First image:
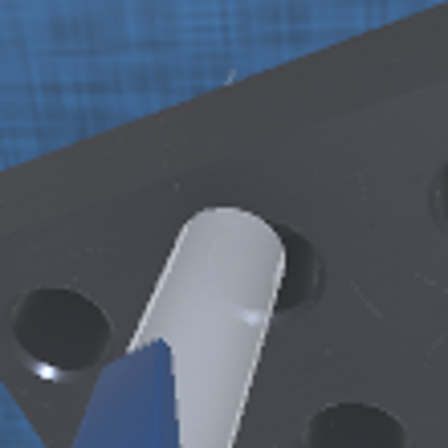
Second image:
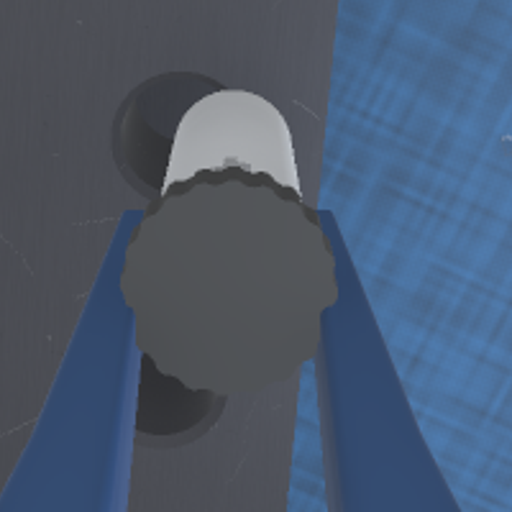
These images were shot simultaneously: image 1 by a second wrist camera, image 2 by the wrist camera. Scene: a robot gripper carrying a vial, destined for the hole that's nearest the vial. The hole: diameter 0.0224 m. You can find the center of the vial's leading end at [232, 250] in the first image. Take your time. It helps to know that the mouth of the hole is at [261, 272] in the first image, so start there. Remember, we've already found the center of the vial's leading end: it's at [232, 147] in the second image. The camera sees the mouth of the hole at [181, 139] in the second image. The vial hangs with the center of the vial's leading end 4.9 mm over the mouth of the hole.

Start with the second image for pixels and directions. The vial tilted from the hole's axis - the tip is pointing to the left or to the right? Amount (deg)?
Right, 1 degree

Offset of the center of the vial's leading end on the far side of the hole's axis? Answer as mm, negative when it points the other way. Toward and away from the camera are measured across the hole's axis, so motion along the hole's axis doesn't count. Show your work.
The second image: tip at [232, 147], hole at [181, 139]
The first image: tip at [232, 250], hole at [261, 272]
Let g be the gap along the axis, d the offset away from the second image's camera, and s the offset to the right in the second image
s ≈ 9.5 mm
In the second image it looks 0.1 mm out along the axis: 0.33 g + 0.94 d - 0.06 s = 0.1
In the first image it looks -3.0 mm out along the axis: 0.58 g - 0.47 d - 0.67 s = -3.0
Solving: g = 5.0 mm, d = -1.0 mm
Final answer: -1.0

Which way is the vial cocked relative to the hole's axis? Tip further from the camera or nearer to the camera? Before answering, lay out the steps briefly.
If it were straight, the vial would be seen about 20° from end-on
It's seen about 14° from end-on
Its rear end leans 20 - 14 = 6° nearer to the camera, so its tip points further from the camera
Final answer: Further

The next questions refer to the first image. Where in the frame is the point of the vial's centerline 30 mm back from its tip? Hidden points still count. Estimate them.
[193, 355]

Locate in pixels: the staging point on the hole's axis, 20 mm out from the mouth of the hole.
[249, 335]

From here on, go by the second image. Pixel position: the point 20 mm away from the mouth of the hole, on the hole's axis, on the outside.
[175, 180]

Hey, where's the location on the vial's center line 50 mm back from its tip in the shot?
[230, 238]

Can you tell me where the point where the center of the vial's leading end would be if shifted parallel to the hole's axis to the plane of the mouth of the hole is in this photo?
[233, 137]

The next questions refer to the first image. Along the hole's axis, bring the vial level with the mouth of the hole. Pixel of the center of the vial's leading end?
[236, 236]
